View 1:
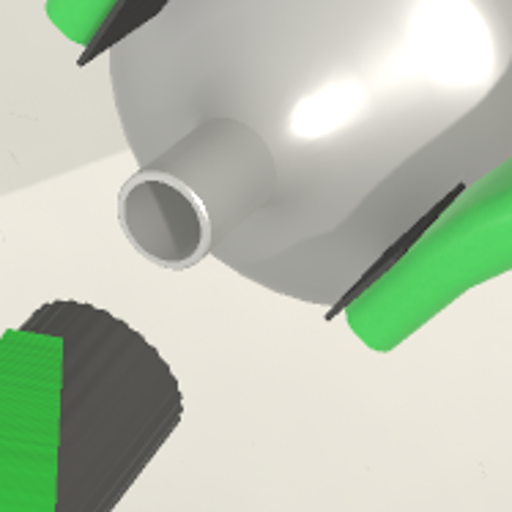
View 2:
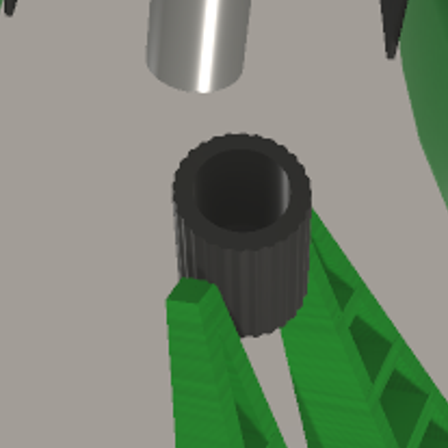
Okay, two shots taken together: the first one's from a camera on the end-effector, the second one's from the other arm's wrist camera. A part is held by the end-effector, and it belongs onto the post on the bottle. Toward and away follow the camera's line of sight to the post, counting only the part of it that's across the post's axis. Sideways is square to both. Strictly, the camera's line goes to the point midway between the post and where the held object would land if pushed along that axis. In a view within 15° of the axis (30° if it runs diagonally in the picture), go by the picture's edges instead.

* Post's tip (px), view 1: [162, 221]
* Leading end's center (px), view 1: [105, 369]
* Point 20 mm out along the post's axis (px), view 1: [58, 307]
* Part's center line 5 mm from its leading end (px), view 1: [77, 403]
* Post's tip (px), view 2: [194, 62]
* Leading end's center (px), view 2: [241, 189]
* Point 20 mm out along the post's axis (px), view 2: [181, 190]
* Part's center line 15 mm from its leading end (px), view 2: [242, 256]
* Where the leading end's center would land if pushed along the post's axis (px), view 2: [257, 62]
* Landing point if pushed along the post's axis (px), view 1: [203, 279]
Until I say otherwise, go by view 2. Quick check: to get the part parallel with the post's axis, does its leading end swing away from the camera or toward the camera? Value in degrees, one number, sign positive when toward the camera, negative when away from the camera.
-12
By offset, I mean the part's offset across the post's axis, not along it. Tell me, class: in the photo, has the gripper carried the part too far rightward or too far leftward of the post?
It has carried it too far rightward.
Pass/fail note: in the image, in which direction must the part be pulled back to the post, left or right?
Left
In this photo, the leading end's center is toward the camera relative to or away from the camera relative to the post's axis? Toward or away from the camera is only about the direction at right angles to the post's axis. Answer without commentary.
Away
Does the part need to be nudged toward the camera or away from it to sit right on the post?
Toward it
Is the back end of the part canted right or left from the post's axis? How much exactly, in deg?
Right, 5 degrees
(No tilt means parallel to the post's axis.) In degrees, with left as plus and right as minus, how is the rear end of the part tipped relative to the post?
-5°
